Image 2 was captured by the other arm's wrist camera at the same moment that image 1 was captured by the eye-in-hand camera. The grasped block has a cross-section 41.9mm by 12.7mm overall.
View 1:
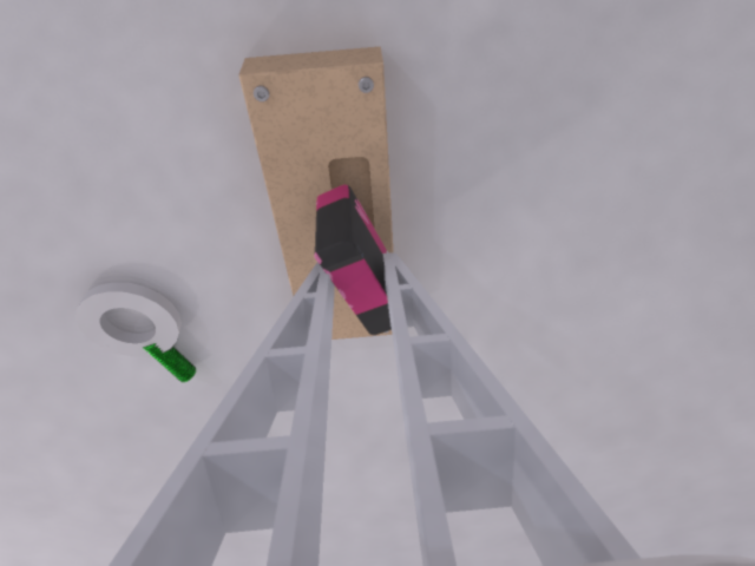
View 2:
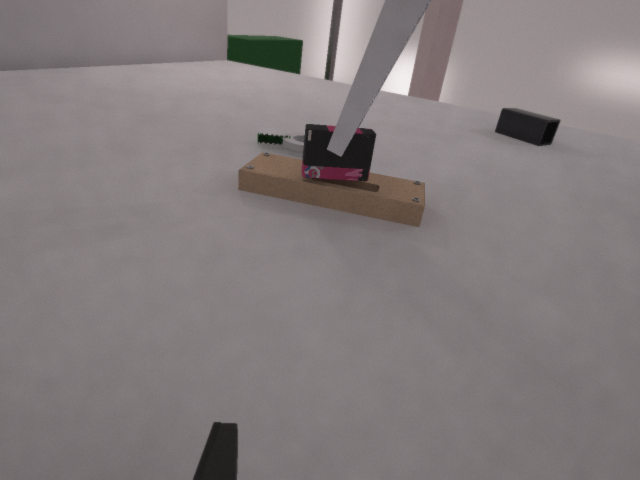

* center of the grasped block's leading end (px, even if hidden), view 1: (358, 234)
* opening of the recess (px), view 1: (354, 212)
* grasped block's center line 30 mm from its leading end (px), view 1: (361, 292)
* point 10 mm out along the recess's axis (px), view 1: (354, 229)
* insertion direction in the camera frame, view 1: [-0.06, -0.68, 0.73]
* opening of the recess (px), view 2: (345, 182)
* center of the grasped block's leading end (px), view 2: (334, 176)
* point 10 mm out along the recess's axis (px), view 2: (347, 167)
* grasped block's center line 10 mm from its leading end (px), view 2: (336, 161)
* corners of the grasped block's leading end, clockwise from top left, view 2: (301, 170), (363, 174), (368, 181), (303, 177)
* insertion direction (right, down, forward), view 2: [-0.11, 0.88, 0.47]
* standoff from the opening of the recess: 3 mm
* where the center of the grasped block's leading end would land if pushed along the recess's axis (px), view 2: (333, 180)
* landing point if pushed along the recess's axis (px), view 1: (357, 229)

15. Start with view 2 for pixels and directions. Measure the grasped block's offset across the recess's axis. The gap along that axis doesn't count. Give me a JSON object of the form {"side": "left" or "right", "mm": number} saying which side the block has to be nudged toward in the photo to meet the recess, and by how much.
{"side": "right", "mm": 8}

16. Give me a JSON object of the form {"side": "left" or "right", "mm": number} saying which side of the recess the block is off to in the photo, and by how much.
{"side": "left", "mm": 8}

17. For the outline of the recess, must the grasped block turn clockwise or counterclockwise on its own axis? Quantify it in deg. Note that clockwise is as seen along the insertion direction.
clockwise, 21°

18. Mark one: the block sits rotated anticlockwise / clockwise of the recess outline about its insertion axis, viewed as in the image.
anticlockwise

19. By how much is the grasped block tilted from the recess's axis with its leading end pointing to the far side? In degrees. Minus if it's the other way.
0

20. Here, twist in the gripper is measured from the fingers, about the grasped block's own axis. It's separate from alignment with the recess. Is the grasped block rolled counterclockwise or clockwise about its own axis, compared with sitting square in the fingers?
counterclockwise

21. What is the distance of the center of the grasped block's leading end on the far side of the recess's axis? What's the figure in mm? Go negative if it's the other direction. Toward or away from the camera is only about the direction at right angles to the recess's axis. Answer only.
0

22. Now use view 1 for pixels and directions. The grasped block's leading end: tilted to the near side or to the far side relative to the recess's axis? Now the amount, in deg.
0°
